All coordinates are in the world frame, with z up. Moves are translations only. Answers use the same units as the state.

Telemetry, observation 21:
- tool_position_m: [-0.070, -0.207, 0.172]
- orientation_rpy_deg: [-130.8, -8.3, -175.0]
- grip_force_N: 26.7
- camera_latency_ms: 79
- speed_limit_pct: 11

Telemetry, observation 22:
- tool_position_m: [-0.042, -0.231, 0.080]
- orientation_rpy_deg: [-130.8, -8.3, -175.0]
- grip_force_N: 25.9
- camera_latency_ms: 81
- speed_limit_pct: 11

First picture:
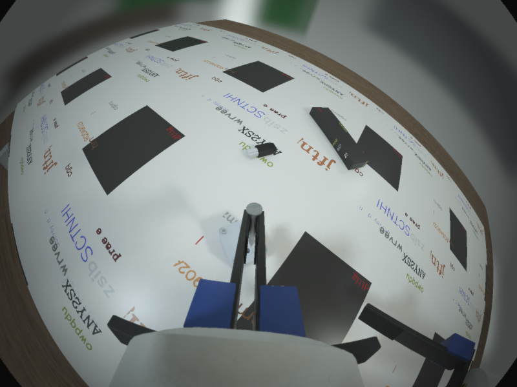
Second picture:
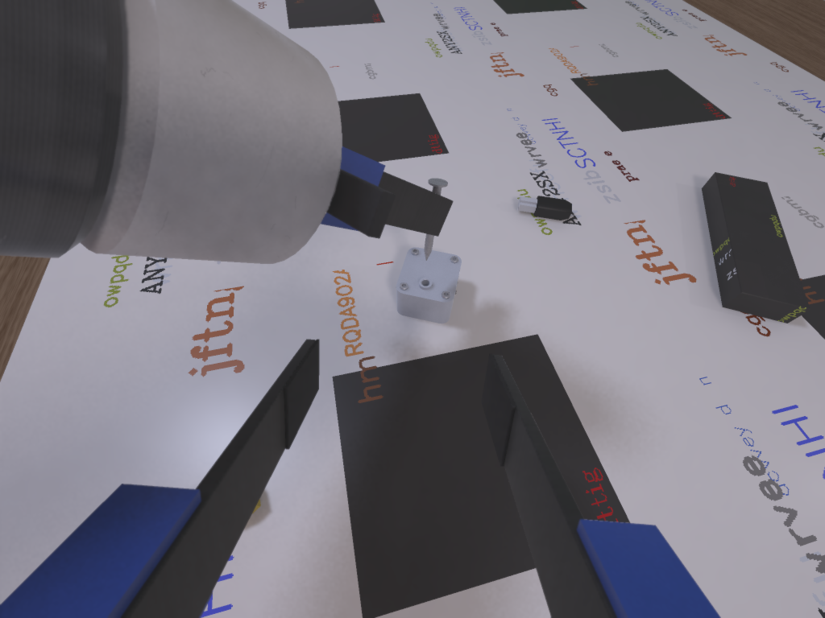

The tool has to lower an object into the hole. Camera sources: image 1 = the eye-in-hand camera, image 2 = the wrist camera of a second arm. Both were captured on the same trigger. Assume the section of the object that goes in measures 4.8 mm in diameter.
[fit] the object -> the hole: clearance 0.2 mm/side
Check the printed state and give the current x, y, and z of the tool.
[-0.042, -0.231, 0.080]
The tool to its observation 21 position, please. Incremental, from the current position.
[-0.028, 0.024, 0.092]
